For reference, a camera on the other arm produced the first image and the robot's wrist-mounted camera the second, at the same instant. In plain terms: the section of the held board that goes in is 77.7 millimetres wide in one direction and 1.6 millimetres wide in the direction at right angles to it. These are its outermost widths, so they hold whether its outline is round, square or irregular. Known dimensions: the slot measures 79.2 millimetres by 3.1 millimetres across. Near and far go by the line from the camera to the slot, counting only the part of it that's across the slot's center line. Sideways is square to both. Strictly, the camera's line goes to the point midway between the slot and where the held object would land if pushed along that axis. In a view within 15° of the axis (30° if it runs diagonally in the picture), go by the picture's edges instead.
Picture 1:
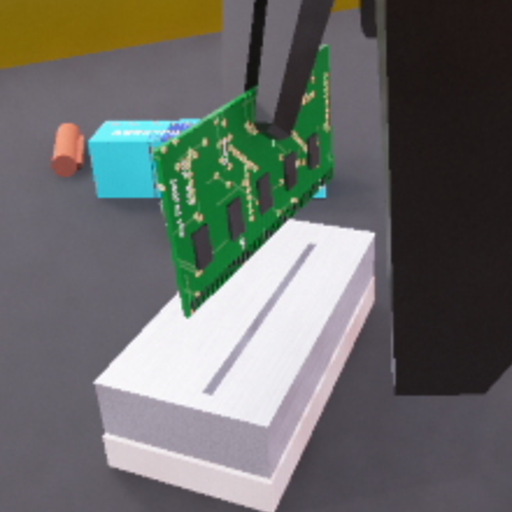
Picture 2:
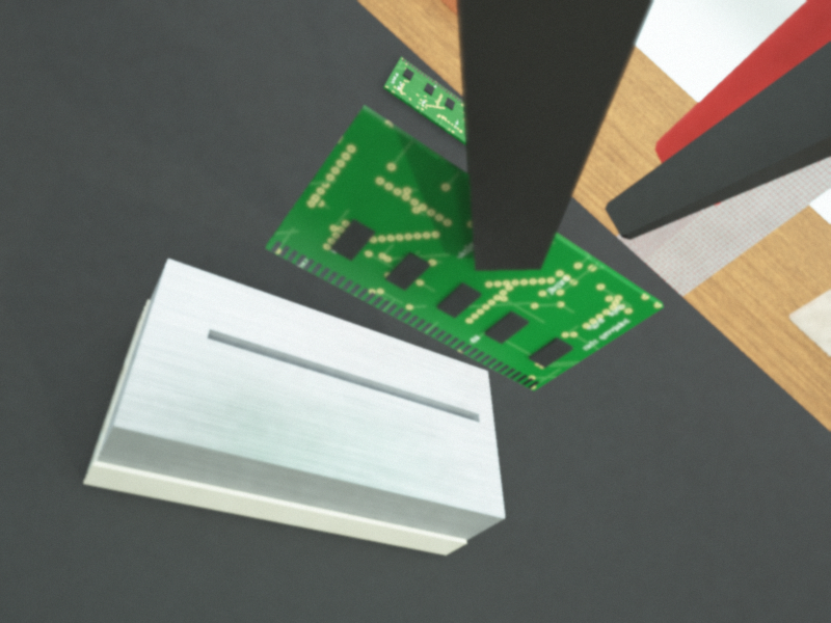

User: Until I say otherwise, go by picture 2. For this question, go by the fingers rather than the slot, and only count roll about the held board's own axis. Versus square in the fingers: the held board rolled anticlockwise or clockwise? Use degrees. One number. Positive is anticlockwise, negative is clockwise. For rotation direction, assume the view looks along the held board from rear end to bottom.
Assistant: -7

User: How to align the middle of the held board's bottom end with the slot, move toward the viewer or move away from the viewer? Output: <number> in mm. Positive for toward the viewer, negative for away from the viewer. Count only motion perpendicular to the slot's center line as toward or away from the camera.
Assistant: 2.9

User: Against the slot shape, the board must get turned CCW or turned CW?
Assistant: CCW

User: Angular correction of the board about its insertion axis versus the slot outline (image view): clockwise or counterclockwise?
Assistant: counterclockwise
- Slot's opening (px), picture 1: (268, 306)
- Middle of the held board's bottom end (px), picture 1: (270, 236)
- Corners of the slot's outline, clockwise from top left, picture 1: (308, 242), (317, 244), (212, 395), (201, 392)
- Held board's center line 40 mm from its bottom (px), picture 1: (256, 95)
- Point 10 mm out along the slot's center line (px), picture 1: (267, 277)
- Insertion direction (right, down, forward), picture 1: [0.01, 0.88, 0.48]
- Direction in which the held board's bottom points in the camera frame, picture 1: [0.05, 0.86, 0.51]
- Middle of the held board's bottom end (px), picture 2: (412, 324)
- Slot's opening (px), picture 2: (357, 380)
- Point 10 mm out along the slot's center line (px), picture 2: (375, 360)
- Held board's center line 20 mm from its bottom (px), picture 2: (462, 278)
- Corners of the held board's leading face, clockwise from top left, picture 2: (273, 247), (528, 383), (528, 388), (271, 252)
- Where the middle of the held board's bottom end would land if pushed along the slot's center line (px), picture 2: (363, 375)
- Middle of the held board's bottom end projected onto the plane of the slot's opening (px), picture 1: (273, 311)
